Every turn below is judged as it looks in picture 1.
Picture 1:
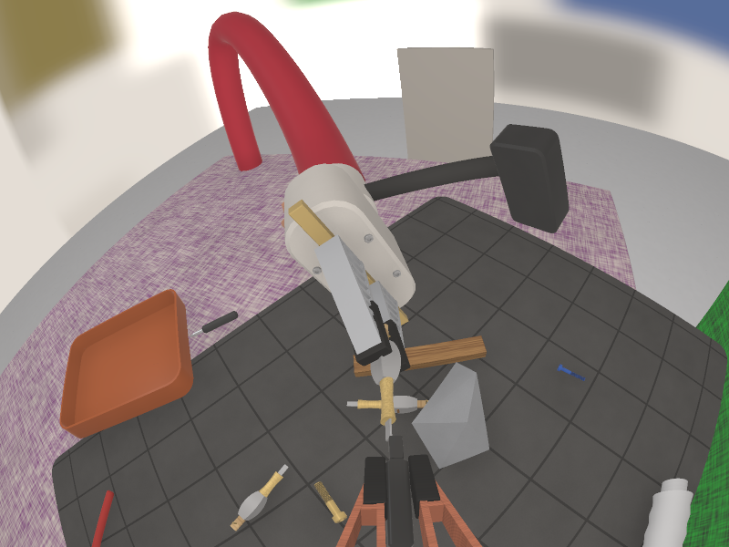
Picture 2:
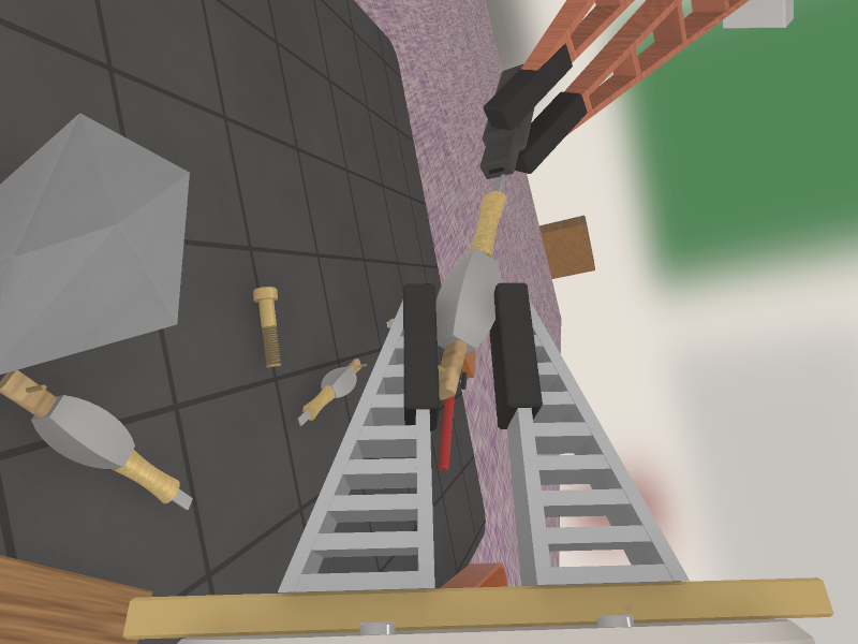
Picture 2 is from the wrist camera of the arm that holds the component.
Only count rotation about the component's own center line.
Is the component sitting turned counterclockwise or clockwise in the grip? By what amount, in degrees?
counterclockwise, 32°
